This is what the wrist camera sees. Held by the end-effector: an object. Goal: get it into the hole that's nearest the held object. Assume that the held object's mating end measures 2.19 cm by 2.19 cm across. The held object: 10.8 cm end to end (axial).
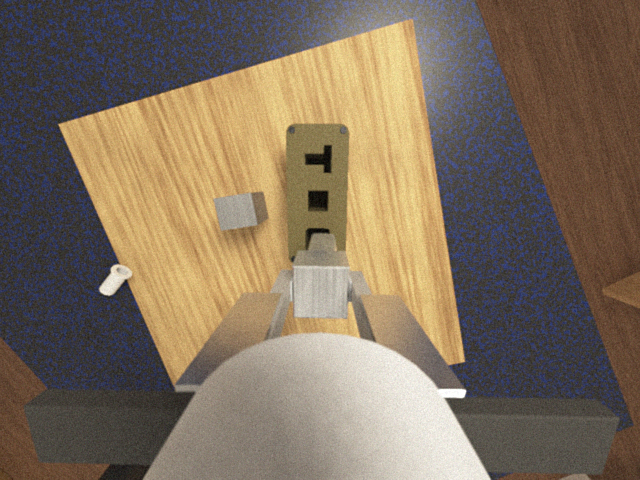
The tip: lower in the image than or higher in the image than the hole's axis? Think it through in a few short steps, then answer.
Tip at x=322, y=244, hole at x=317, y=240
Gap along the axis ≈ 10.0 mm
Pushed straight in, it lands at x=322, y=242
Its miss has a component of 2.4 px toward the bottom of the picture
Scale that way ≈ 1.0 px/mm
Offset = 2.4 / 1.0 = 2.4 mm
Answer: lower
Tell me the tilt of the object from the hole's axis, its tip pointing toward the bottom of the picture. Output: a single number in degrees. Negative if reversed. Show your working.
Tip at x=322, y=244
50 mm back along its center line: x=322, y=261
If it were straight, that would be at x=323, y=259
The difference has a component of 1.8 px toward the bottom of the picture
At about 1.27 px/mm, that's 1.8 / 1.27 = 1.4 mm
Its back end leans asin(1.4 / 50) = 2° that way, so its tip points toward the top of the picture
Answer: -2
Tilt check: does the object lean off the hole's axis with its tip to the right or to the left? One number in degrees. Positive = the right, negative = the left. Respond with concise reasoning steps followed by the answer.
Tip at x=322, y=244
50 mm back along its center line: x=322, y=261
If it were straight, that would be at x=323, y=259
The difference has a component of 0.9 px to the left
At about 1.32 px/mm, that's 0.9 / 1.32 = 0.7 mm
Its back end leans asin(0.7 / 50) = 1° that way, so its tip points to the right
Answer: 1
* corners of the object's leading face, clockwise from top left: x=312, y=234, x=334, y=234, x=333, y=255, x=312, y=255
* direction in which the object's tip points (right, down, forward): [0.02, -0.25, 0.97]
